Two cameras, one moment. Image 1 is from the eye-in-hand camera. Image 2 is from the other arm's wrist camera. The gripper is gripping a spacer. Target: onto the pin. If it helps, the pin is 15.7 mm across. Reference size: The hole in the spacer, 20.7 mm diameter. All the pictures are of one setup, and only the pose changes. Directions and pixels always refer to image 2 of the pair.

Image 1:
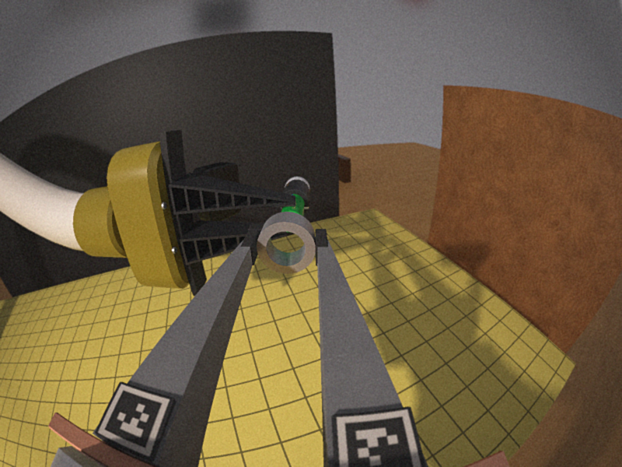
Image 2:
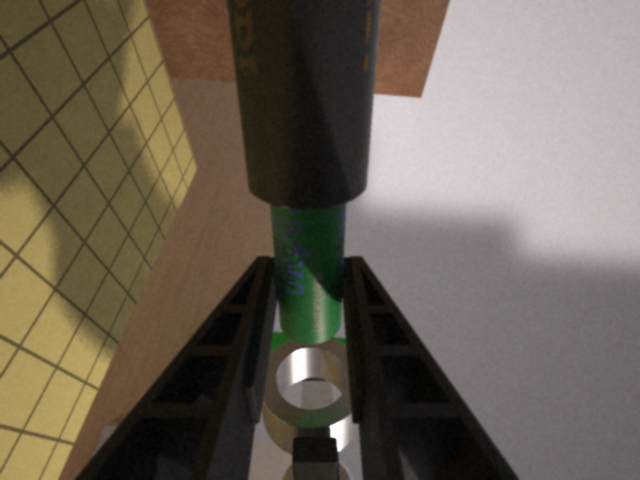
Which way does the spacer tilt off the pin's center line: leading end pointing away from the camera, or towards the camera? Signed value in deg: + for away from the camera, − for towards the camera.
0
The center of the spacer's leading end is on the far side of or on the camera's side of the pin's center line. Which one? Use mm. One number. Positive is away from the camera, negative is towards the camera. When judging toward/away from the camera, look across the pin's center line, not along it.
0.0
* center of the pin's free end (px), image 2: (310, 320)
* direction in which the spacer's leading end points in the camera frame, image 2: [0.00, -0.85, -0.52]

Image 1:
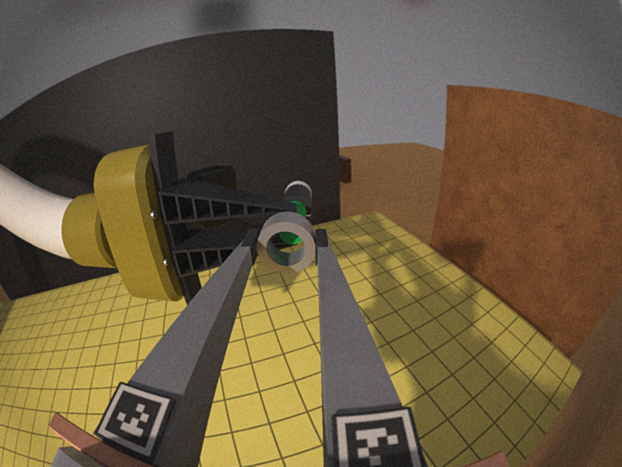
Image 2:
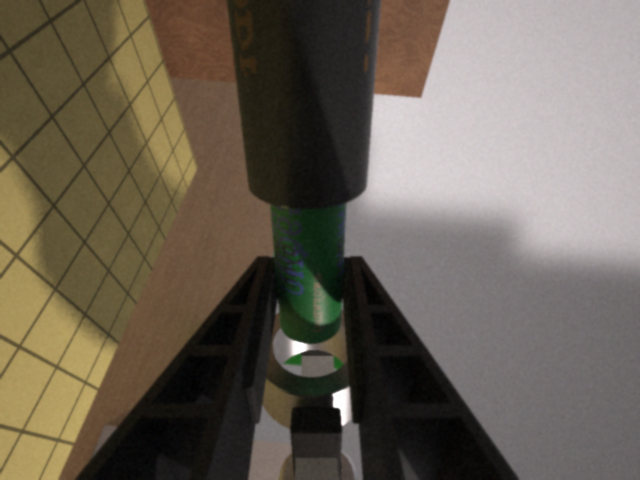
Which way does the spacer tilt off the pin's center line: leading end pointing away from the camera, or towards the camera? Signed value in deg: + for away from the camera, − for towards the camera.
0
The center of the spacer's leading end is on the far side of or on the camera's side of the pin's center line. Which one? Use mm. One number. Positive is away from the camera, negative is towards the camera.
-1.8
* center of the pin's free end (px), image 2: (310, 320)
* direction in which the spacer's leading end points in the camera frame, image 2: [0.00, -0.85, -0.52]

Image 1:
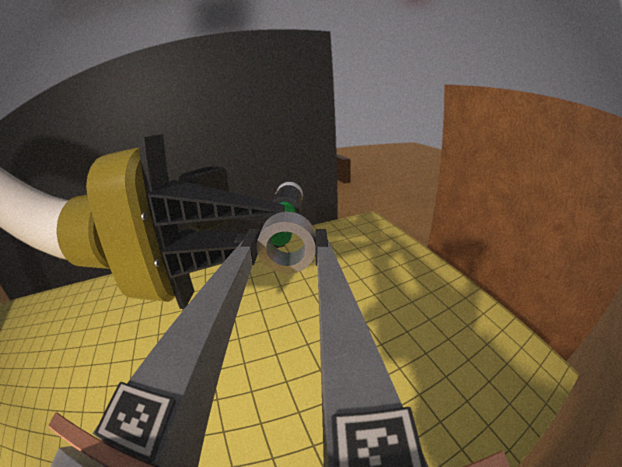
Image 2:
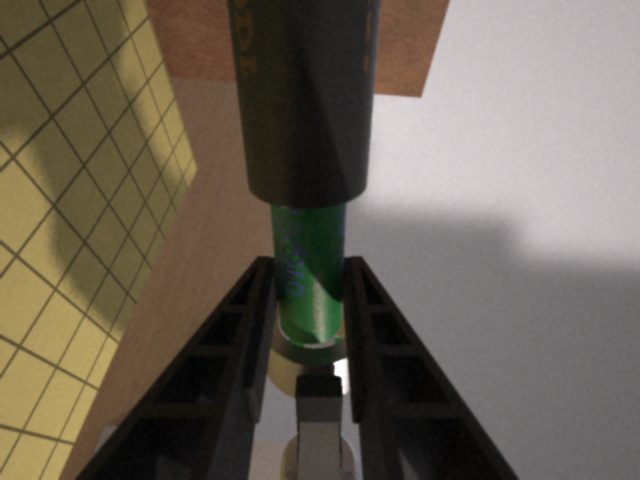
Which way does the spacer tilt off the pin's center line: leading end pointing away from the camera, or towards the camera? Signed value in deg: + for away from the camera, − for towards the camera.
0
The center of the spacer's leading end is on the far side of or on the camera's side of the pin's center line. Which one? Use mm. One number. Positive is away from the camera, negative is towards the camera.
6.2
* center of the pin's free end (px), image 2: (310, 320)
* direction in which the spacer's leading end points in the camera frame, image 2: [0.00, -0.85, -0.52]

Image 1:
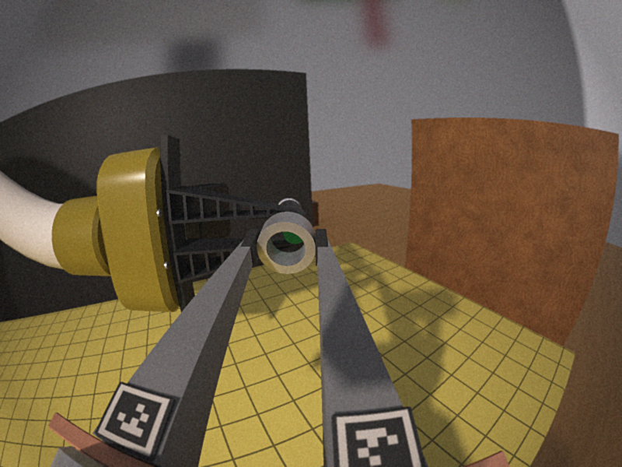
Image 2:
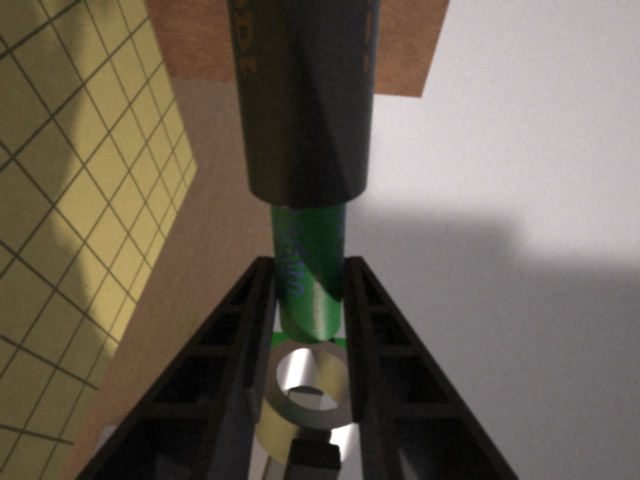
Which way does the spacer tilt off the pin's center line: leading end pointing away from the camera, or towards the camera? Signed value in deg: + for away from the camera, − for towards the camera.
8
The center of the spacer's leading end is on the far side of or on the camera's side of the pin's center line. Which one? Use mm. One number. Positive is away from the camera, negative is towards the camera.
-5.4
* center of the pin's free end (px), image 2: (310, 320)
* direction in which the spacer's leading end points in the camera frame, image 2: [0.19, -0.90, -0.40]

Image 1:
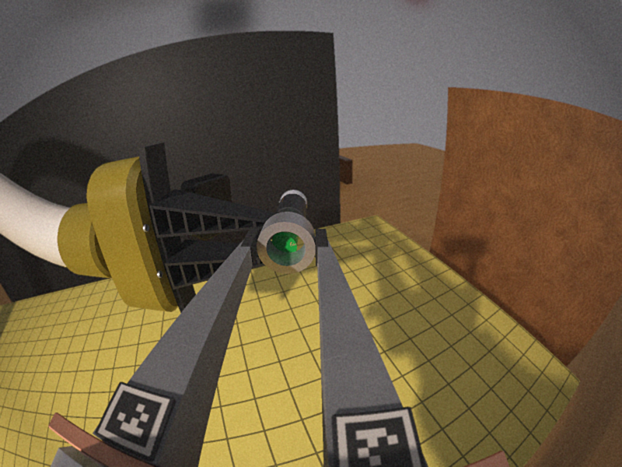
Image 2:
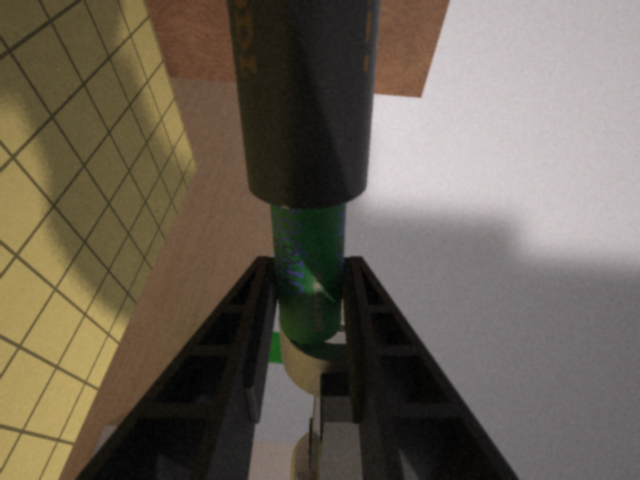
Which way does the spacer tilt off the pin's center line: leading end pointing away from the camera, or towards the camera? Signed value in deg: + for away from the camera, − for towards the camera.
0
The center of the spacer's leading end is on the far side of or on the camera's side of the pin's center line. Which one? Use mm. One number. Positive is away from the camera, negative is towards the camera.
3.1
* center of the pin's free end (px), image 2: (310, 320)
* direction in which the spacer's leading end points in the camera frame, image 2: [0.00, -0.85, -0.53]
